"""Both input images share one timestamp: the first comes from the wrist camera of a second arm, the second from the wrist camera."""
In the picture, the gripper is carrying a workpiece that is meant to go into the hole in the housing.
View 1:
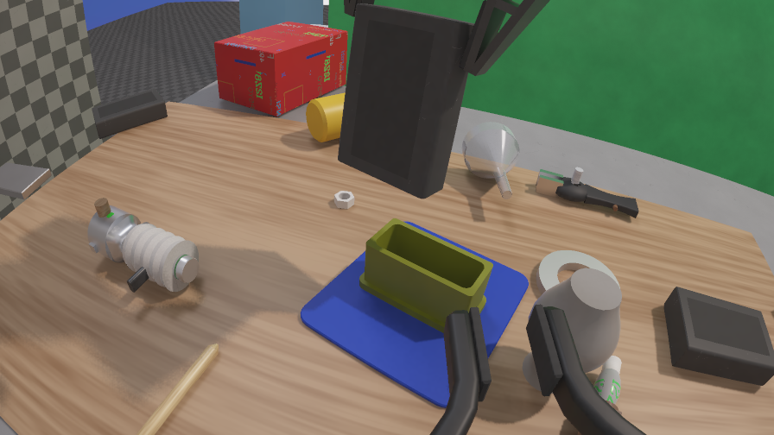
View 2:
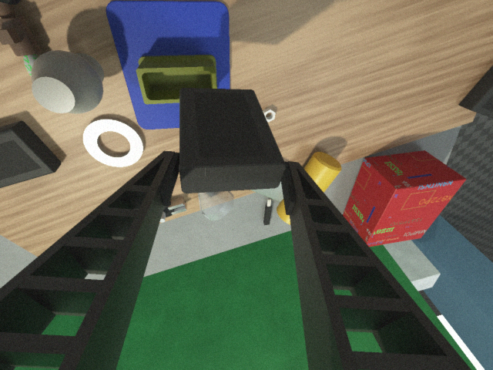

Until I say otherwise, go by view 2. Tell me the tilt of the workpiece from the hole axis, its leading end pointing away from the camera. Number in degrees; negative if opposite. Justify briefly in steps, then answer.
If it were straight, the workpiece would be seen about 21° from end-on
It's seen about 29° from end-on
Its rear end leans 29 - 21 = 8° away from the camera, so its leading end points towards the camera
Answer: -8
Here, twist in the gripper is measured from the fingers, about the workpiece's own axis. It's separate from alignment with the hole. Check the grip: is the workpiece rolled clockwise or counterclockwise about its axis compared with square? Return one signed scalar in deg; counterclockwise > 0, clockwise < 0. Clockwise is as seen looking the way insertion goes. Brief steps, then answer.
Across its leading end, its midline runs from (181, 100) to (252, 101)
Square in the fingers, that would run from (181, 101) to (252, 100)
So it's rolled about 1° clockwise
Answer: -1
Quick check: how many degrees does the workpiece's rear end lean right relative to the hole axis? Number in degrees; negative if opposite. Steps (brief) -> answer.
Leading end at (217, 101)
50 mm back along its center line: (230, 161)
If it were straight, that would be at (228, 147)
The difference has a component of 2.1 px right
At about 2.42 px/mm, that's 2.1 / 2.42 = 0.9 mm
Its rear end leans asin(0.9 / 50) = 1° that way, so its leading end points left
Answer: 1
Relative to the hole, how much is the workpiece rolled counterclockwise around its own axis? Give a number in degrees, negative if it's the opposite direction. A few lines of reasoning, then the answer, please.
Across its leading end, its midline runs from (181, 100) to (252, 101)
Matched to the hole, that would run from (181, 103) to (252, 99)
So it's rolled about 4° clockwise
Answer: -4
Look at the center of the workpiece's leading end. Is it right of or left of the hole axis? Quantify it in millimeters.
Right, 22.5 mm
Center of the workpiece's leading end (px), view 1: (388, 173)
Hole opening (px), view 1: (429, 254)
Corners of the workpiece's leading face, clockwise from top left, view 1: (336, 160), (360, 152), (443, 188), (422, 200)
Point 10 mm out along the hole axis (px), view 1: (433, 234)
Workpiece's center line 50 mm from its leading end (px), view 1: (410, 40)
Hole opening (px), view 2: (178, 85)
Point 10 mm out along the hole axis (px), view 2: (178, 91)
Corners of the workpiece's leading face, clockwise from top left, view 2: (180, 88), (254, 90), (250, 112), (182, 112)
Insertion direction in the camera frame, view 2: [-0.16, -0.63, 0.76]
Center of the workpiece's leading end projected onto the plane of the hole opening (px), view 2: (214, 85)
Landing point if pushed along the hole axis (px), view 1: (383, 230)
